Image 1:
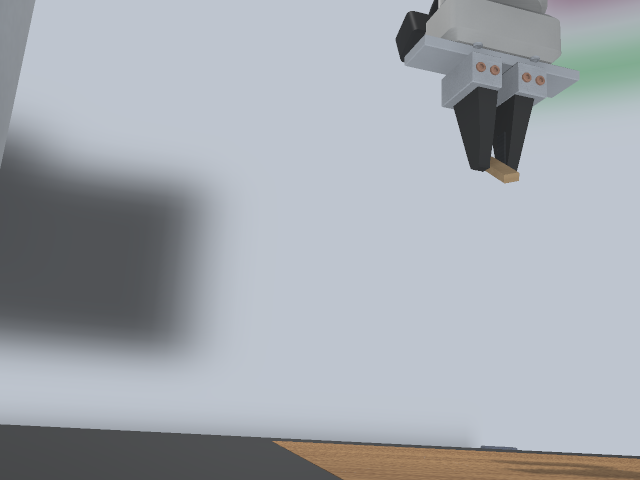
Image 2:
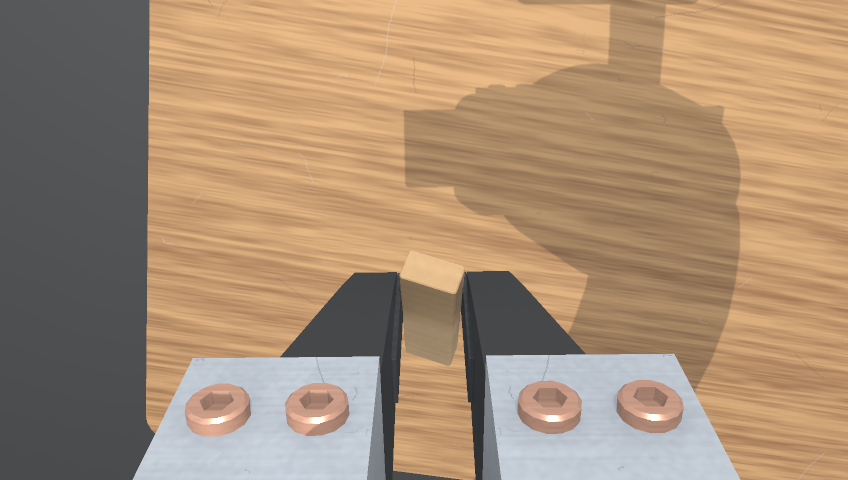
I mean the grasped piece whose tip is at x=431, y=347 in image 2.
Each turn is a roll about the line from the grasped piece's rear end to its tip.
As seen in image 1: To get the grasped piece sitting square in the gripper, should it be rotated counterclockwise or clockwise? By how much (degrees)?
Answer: 19° clockwise
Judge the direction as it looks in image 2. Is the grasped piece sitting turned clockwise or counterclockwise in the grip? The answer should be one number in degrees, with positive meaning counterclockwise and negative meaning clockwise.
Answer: -19
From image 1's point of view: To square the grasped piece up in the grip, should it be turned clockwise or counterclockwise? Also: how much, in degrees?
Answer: 19° clockwise
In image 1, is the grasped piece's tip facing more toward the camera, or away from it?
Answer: toward
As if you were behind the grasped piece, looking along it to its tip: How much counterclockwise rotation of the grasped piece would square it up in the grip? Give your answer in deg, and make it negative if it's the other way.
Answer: 19
